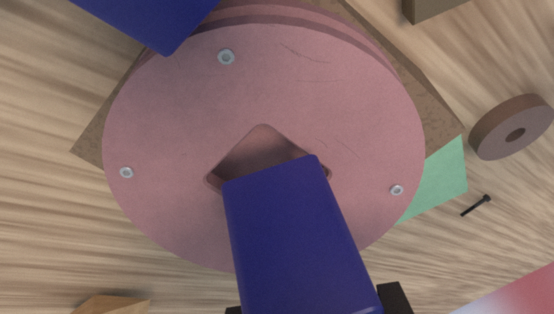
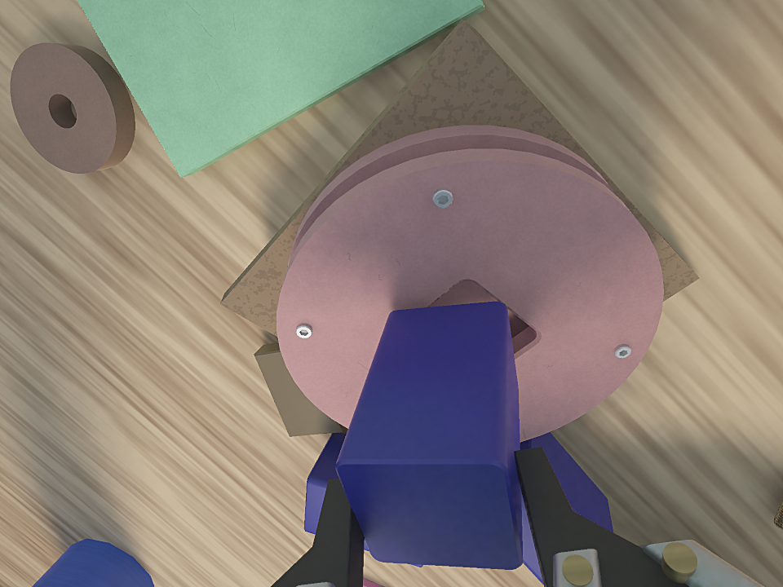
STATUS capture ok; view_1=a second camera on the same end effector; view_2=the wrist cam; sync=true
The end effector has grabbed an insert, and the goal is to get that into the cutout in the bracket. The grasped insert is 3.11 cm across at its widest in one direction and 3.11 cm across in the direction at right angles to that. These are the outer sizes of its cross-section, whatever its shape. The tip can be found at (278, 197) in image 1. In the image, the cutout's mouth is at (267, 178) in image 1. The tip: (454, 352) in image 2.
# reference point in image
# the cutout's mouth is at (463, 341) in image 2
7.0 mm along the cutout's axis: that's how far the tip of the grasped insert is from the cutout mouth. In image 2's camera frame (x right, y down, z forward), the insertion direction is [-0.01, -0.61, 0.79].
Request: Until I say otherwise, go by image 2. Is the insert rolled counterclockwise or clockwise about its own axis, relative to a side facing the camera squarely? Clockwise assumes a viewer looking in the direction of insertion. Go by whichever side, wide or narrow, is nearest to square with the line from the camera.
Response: counterclockwise
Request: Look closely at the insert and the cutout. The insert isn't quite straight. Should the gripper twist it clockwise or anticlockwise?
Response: anticlockwise
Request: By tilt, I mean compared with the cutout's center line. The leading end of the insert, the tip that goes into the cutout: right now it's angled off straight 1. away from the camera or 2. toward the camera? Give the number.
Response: 1
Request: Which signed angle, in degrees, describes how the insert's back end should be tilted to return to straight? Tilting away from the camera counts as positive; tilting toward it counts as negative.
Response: +8°
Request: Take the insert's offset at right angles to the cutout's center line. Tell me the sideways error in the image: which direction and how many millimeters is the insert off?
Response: Left, 3.0 mm
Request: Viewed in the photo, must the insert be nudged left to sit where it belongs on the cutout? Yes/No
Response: No
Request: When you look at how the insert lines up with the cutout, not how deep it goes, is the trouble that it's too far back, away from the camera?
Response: No
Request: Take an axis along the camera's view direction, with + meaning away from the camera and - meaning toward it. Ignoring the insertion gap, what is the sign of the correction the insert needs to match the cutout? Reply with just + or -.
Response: +
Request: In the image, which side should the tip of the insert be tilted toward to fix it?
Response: Left
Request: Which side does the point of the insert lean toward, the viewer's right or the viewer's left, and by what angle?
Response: The viewer's right, 11°
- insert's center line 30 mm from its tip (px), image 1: (302, 278)
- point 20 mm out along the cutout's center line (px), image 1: (267, 221)
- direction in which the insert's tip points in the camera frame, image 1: [-0.22, -0.67, 0.71]
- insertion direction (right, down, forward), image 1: [-0.01, -0.61, 0.79]
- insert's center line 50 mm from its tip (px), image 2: (430, 518)
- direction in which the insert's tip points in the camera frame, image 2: [0.19, -0.52, 0.83]
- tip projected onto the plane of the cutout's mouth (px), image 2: (451, 335)
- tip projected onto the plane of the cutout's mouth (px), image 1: (278, 183)
